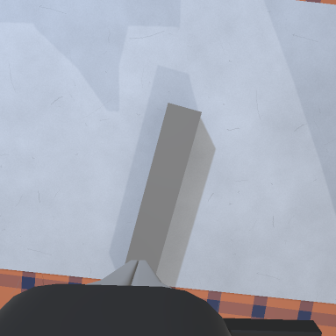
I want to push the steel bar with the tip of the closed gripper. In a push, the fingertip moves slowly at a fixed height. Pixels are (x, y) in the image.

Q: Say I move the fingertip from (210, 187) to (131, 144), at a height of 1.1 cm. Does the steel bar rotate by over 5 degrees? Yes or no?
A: Yes
